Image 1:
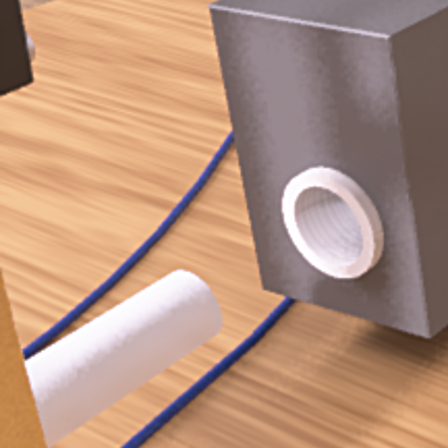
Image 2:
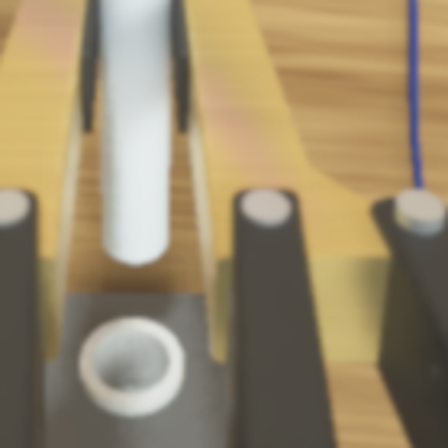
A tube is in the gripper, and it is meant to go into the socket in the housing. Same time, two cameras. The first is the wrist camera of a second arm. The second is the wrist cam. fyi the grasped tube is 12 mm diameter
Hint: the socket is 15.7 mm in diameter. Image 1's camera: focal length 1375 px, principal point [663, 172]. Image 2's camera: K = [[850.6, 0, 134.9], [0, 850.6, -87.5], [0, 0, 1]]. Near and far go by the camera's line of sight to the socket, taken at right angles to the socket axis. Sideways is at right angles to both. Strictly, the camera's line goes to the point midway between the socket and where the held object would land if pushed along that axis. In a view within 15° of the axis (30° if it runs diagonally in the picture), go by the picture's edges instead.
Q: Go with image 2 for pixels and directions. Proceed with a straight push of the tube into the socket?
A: Yes. It's lined up and straight, so push it straight in.

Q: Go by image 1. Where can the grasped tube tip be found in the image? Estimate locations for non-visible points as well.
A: [194, 304]

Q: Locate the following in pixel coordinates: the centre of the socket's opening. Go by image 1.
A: [327, 226]

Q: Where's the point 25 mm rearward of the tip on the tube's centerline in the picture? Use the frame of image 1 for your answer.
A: [65, 386]

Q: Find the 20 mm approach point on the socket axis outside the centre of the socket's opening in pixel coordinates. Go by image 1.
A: [246, 278]

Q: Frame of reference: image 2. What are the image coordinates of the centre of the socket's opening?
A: [131, 359]

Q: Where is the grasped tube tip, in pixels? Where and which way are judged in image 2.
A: [135, 238]

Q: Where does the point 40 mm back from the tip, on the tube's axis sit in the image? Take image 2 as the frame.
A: [135, 50]

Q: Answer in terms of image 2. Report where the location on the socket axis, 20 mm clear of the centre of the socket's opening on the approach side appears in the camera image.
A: [131, 281]

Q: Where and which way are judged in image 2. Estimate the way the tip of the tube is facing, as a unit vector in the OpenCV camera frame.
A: [0.00, 0.94, 0.35]

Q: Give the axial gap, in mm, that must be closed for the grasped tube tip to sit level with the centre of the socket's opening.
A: 30.8 mm

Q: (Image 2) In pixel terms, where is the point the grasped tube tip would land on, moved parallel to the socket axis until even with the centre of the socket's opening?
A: [135, 363]

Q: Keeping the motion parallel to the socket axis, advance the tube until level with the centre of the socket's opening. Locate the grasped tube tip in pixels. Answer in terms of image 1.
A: [324, 221]

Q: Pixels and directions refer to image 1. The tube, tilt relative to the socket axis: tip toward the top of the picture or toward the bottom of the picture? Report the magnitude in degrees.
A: 0 deg
